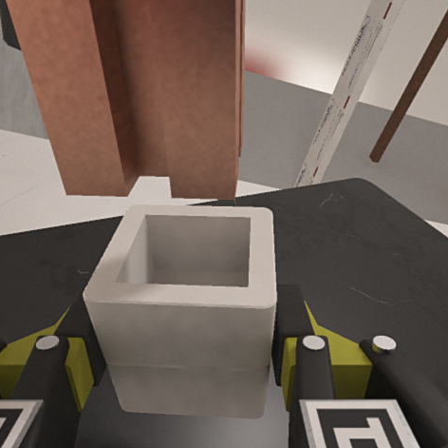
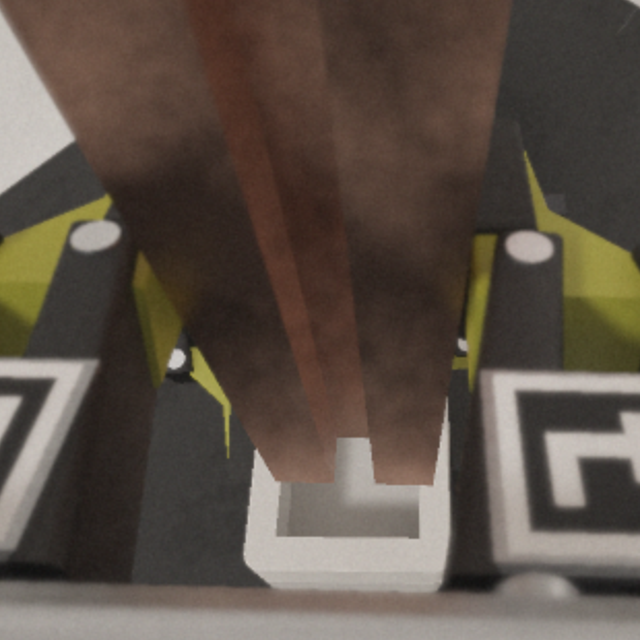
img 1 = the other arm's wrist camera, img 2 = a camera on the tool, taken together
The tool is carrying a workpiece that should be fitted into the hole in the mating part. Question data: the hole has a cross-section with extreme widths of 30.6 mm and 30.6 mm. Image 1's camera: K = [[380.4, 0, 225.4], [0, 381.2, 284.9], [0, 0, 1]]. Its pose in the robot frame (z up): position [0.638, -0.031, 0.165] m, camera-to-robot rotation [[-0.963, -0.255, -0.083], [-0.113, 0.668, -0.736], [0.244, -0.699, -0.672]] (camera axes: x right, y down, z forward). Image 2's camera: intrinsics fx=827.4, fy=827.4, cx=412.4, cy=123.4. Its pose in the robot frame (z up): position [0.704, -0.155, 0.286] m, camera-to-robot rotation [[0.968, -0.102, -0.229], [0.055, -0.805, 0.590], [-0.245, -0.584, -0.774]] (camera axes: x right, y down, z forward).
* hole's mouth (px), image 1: [190, 246]
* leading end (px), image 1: [166, 162]
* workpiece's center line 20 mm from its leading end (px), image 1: [153, 48]
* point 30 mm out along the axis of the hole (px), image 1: [179, 125]
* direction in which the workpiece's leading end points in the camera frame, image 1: [0.01, 0.76, 0.65]
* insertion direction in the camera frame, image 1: [0.01, 0.76, 0.65]
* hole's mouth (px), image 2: [351, 461]
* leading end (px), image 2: [358, 403]
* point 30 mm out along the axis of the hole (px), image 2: [344, 424]
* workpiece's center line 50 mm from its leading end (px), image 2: [345, 308]
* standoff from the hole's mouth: 24 mm
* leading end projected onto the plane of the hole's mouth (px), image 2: [363, 435]
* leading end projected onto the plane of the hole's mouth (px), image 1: [177, 258]

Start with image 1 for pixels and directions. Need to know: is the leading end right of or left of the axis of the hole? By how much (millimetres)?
left, 3 mm

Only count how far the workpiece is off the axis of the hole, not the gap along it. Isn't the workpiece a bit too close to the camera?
Yes

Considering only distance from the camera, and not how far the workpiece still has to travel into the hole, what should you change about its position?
Move it farther from the camera

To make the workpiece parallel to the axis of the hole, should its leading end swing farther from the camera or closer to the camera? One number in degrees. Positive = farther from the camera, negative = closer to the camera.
0.0

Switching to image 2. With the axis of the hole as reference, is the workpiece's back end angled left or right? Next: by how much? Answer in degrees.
0.0°

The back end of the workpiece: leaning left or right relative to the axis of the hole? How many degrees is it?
0.0°
